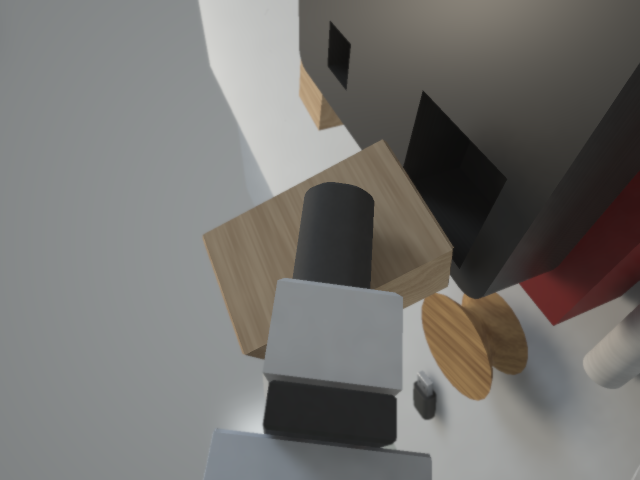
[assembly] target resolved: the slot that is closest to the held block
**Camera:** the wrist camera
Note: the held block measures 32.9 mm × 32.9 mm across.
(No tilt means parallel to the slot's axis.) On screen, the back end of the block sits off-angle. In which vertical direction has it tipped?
Down

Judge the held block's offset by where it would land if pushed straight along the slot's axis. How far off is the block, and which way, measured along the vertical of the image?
7.1 mm toward the bottom

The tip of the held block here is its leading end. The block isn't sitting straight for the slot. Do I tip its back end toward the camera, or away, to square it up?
Toward
